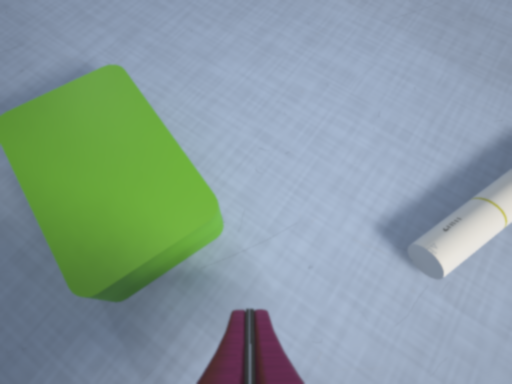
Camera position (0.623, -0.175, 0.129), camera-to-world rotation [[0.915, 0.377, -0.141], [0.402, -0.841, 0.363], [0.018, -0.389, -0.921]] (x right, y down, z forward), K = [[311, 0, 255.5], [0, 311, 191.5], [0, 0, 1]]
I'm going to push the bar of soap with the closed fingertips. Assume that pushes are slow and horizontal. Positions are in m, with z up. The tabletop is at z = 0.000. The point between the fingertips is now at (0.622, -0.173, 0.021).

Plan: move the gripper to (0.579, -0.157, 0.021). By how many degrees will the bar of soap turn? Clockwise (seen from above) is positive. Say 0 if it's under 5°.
0

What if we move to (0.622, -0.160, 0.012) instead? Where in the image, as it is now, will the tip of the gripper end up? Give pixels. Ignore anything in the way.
(264, 280)

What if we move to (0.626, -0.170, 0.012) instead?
(264, 312)

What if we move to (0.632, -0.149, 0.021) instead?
(304, 260)

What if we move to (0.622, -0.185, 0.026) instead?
(232, 355)

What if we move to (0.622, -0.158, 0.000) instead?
(264, 278)

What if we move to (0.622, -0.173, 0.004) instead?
(249, 315)

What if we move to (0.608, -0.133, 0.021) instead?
(260, 195)
